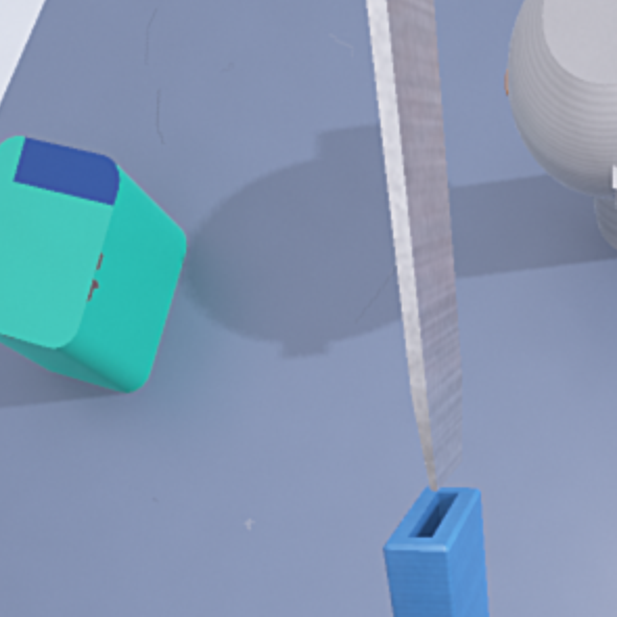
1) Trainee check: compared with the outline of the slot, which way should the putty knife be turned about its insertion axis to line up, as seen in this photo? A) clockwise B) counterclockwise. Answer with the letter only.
B
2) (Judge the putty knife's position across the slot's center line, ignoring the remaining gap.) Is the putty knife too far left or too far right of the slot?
right
